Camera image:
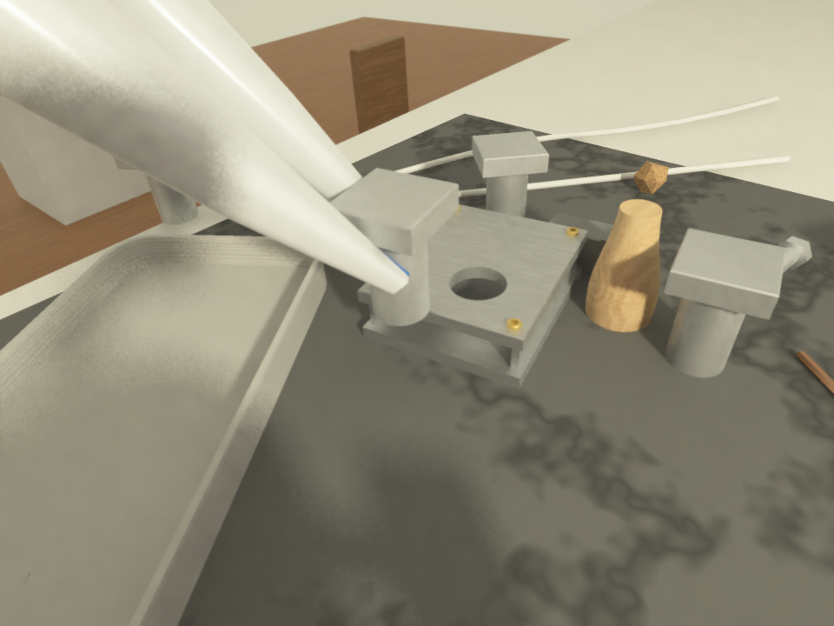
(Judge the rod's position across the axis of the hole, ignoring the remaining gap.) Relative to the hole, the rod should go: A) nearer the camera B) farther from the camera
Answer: B
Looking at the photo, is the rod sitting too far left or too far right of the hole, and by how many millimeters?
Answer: Too far left, 29.2 mm
